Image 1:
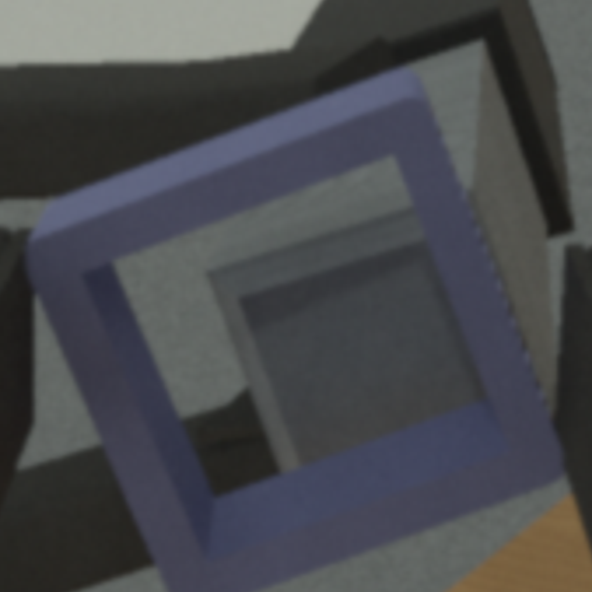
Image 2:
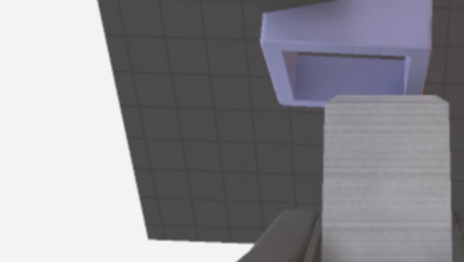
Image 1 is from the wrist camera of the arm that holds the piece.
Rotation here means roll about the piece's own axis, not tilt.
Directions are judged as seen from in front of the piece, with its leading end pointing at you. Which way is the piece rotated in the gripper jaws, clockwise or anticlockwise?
Clockwise
